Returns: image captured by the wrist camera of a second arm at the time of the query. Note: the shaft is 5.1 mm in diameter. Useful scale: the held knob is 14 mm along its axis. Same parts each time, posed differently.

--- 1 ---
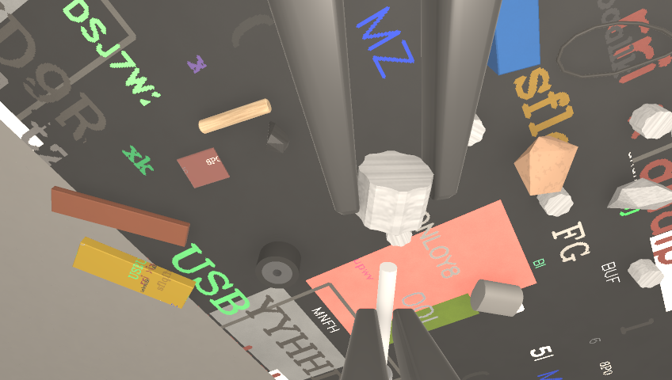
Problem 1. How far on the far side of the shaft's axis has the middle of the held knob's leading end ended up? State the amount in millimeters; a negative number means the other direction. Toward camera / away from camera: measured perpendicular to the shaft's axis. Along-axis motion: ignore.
0.9
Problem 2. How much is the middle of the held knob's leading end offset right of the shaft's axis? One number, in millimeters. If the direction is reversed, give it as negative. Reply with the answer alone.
-1.2
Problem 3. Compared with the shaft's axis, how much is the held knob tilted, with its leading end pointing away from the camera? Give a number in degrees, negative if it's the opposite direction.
9

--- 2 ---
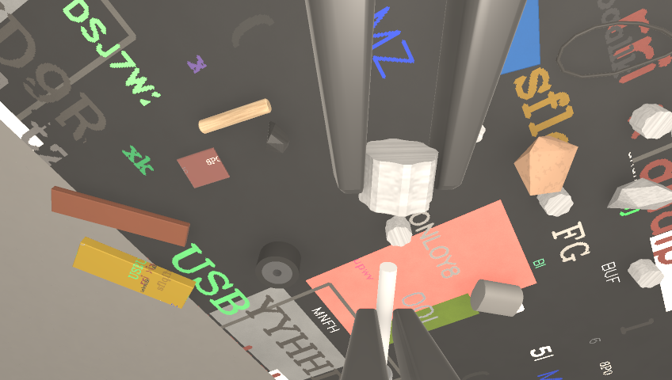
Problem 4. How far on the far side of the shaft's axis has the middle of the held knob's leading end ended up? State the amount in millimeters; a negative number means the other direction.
0.0
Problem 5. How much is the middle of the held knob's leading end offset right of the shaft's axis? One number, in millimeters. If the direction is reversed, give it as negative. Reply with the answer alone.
0.0
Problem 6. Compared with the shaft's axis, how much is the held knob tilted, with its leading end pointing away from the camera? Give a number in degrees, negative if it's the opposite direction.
0

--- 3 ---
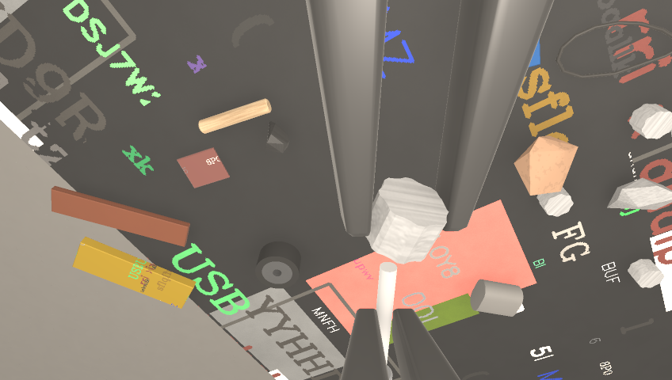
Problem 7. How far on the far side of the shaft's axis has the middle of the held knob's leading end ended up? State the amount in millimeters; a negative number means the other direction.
-1.0
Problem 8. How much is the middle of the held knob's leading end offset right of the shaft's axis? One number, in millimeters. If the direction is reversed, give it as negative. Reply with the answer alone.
1.0
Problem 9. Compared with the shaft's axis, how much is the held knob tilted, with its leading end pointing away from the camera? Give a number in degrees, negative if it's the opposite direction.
10

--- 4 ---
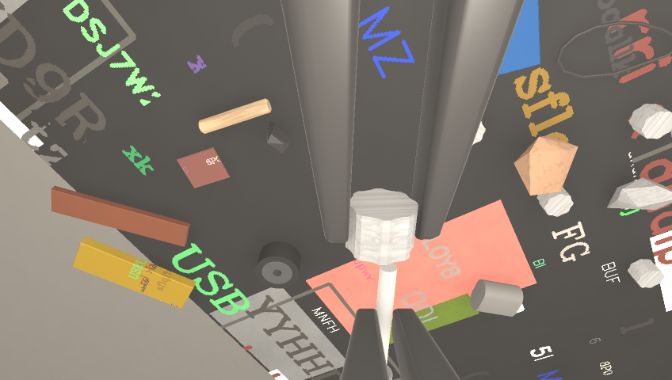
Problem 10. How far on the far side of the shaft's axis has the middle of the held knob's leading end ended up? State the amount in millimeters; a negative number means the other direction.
1.3
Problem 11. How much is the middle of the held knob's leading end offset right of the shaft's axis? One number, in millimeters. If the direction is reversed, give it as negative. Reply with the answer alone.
-3.3
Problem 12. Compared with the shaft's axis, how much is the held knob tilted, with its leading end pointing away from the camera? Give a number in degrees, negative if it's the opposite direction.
0

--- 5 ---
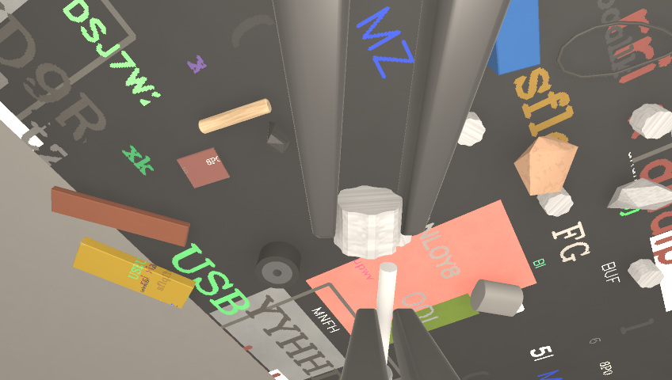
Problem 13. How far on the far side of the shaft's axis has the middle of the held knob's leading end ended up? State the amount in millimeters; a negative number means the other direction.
4.1
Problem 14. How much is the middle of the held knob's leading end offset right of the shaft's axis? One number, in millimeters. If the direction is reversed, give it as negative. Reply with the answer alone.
-7.0
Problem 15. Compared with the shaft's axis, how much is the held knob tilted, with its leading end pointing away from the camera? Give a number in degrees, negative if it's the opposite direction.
-1

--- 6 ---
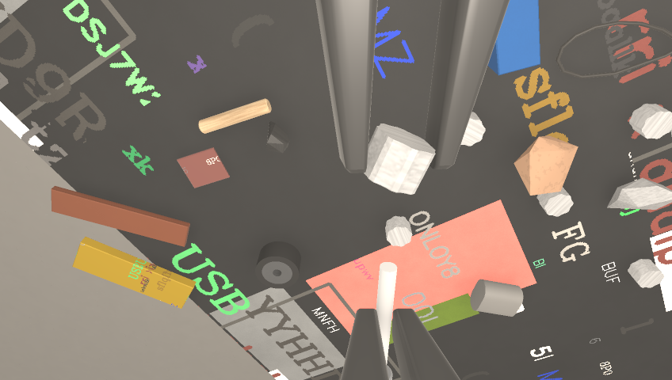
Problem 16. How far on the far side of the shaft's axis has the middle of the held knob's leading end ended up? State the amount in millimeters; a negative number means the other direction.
17.8
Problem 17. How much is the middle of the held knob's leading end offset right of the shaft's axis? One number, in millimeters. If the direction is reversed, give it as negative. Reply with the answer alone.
-2.7
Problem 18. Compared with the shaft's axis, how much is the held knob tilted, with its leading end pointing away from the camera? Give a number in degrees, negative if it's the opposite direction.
-4

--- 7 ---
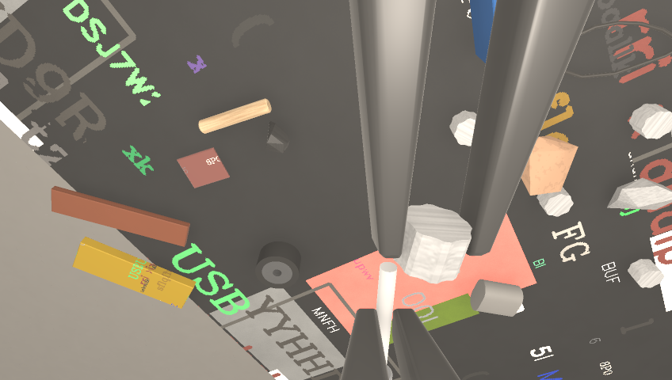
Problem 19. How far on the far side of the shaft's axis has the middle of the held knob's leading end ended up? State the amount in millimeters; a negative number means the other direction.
3.2
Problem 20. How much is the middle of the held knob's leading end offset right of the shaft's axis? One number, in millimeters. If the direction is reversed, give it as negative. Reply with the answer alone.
10.4
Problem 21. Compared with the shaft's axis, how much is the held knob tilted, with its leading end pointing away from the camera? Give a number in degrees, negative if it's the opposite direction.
1

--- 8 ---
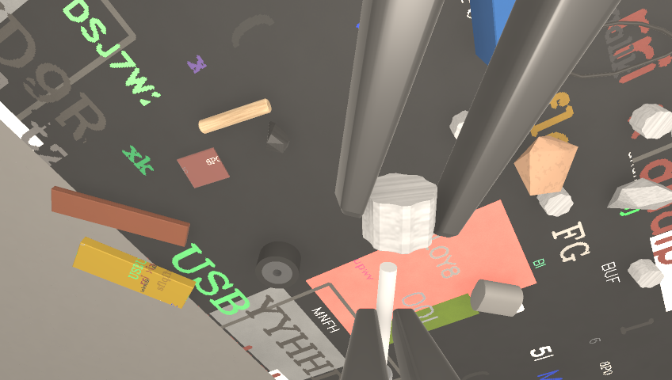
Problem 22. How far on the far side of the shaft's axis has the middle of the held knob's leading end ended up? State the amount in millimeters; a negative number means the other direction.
-1.9
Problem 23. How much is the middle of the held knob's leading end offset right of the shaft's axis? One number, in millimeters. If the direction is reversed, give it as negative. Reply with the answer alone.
1.8
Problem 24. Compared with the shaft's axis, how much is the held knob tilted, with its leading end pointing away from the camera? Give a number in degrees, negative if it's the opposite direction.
2
